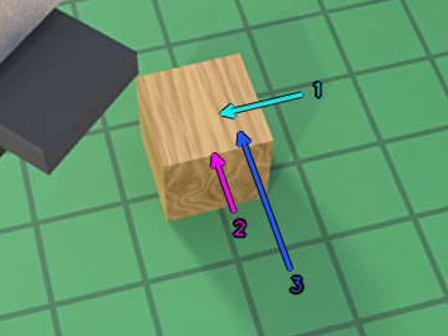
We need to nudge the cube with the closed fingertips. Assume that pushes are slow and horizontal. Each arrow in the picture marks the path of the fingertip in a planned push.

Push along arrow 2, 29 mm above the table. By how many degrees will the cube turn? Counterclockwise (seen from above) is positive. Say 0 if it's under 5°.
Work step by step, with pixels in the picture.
The push goes from (233, 211) to (214, 155).
In the picture, it goes mostly up.
The center of mass is at (202, 138). Projected to the push's height, it's at (202, 122).
The push's line passes through the center of mass.
Pushing up, through the center of mass, slides it with almost no turn.
Answer: 0
